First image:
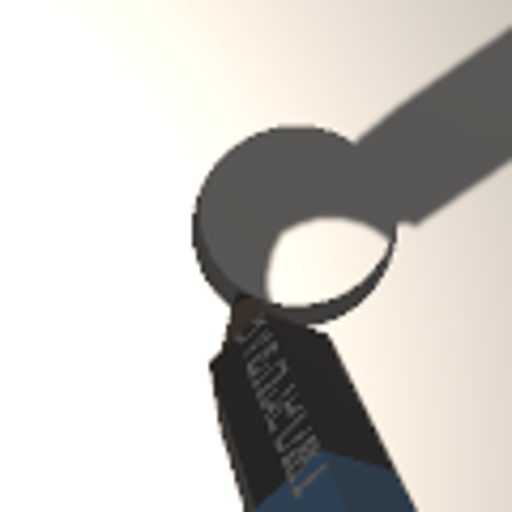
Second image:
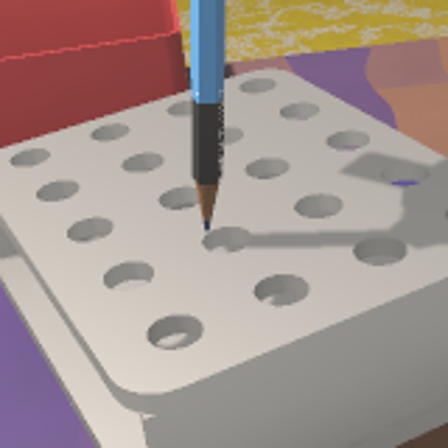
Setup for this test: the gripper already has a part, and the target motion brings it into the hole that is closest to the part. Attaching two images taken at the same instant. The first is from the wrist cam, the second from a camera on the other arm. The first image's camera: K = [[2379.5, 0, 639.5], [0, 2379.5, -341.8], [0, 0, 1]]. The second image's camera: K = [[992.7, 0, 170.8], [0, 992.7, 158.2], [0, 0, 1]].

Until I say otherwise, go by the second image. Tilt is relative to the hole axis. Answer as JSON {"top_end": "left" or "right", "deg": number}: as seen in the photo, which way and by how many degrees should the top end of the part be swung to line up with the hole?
{"top_end": "left", "deg": 7}
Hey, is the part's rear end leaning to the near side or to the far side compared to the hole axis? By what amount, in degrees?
7° to the near side
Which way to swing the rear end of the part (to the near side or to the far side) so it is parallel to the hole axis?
Far side
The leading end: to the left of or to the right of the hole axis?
Left
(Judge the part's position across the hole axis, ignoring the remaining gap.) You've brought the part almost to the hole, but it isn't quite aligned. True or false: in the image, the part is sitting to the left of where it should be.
True
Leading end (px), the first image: (240, 298)
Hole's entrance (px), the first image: (294, 227)
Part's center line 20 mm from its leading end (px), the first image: (273, 378)
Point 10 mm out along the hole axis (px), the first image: (288, 260)
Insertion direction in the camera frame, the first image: [-0.10, 0.00, 1.00]
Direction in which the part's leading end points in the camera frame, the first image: [-0.27, -0.01, 0.96]
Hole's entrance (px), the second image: (227, 239)
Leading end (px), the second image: (207, 232)
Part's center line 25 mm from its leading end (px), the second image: (207, 164)
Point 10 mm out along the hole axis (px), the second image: (223, 211)
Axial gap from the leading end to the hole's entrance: 3.8 mm
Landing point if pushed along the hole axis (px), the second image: (208, 242)
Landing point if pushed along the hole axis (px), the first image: (244, 284)
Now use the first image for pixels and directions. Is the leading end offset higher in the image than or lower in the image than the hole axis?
Lower
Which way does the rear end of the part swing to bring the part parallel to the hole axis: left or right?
Left
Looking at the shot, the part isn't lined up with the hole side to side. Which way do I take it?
Right
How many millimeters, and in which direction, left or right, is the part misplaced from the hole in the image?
3.8 mm, left
